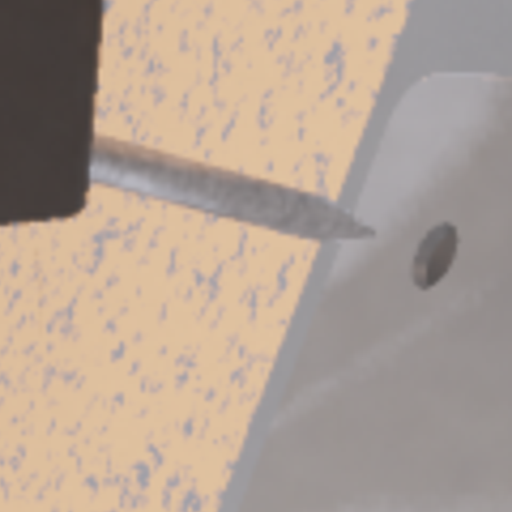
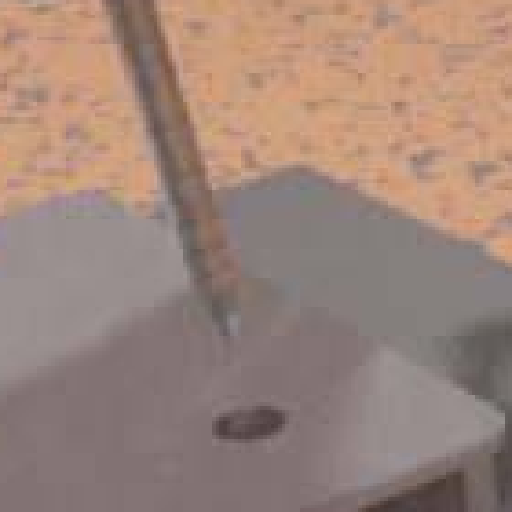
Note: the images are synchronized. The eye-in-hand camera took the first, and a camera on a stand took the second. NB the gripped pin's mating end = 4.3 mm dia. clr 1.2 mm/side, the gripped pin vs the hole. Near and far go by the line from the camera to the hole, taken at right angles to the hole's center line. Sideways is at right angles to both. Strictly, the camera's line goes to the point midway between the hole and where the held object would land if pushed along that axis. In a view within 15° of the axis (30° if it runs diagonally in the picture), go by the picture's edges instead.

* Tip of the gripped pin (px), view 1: [374, 233]
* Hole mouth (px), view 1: [434, 256]
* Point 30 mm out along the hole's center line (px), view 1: [173, 141]
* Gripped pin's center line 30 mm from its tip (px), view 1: [109, 162]
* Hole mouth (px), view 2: [250, 423]
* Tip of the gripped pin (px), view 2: [235, 347]
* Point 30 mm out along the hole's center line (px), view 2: [208, 107]
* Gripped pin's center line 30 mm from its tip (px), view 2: [137, 32]
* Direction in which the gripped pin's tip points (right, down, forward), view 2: [0.25, 0.94, 0.23]
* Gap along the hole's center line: 7 mm
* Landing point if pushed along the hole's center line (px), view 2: [245, 423]
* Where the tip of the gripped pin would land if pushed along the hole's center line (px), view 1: [434, 260]

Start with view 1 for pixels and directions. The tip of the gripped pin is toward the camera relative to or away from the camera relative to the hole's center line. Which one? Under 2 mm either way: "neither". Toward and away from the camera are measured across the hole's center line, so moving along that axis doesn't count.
neither

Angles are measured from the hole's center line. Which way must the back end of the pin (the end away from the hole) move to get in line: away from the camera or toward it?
Away from the camera

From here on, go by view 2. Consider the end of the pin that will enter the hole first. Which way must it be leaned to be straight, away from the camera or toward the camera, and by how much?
Away from the camera, 3.8°
